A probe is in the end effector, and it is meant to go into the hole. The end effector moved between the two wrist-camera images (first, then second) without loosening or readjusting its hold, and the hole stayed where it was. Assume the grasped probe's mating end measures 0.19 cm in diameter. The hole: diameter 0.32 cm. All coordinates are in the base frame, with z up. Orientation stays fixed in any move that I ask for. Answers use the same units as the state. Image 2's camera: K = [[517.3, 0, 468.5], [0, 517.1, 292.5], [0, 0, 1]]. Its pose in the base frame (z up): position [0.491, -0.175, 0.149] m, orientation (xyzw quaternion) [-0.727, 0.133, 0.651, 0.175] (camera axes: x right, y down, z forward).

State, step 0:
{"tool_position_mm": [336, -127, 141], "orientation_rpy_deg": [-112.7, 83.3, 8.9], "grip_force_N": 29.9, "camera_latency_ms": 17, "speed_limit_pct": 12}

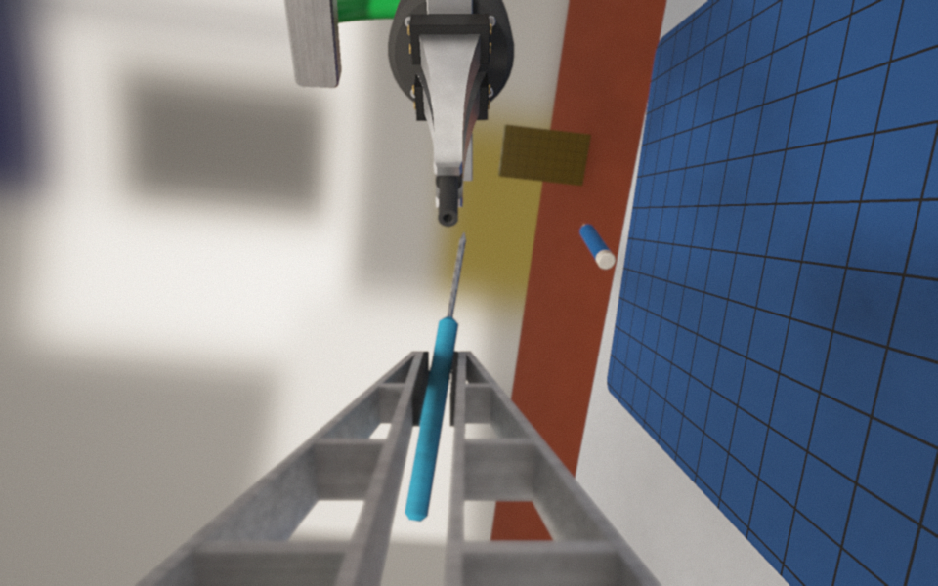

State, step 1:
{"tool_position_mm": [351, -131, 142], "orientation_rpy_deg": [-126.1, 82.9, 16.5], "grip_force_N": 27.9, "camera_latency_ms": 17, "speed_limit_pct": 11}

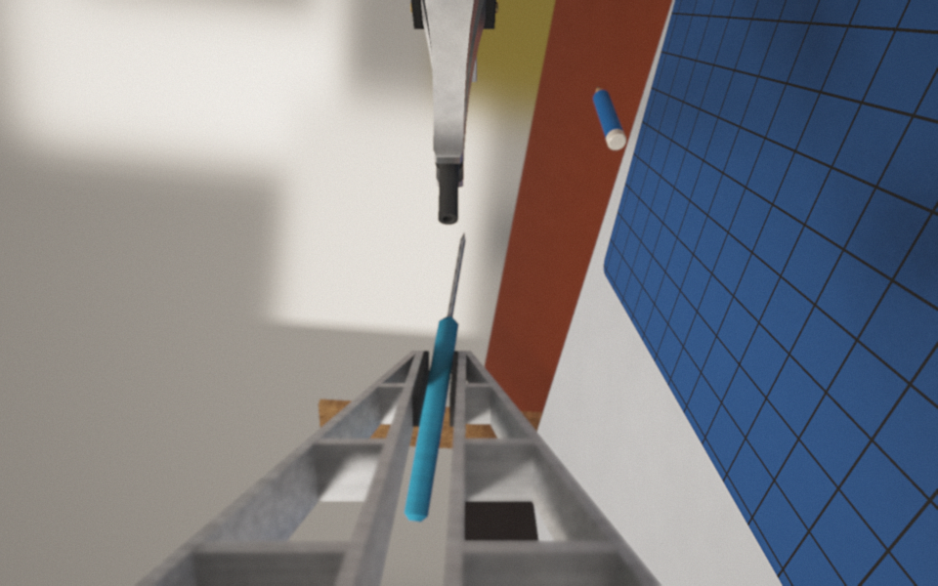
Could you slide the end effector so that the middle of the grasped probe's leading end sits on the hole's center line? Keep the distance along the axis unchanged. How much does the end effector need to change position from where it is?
[3, 0, 5]
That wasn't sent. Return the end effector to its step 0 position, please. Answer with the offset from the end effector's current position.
[-15, 4, -1]
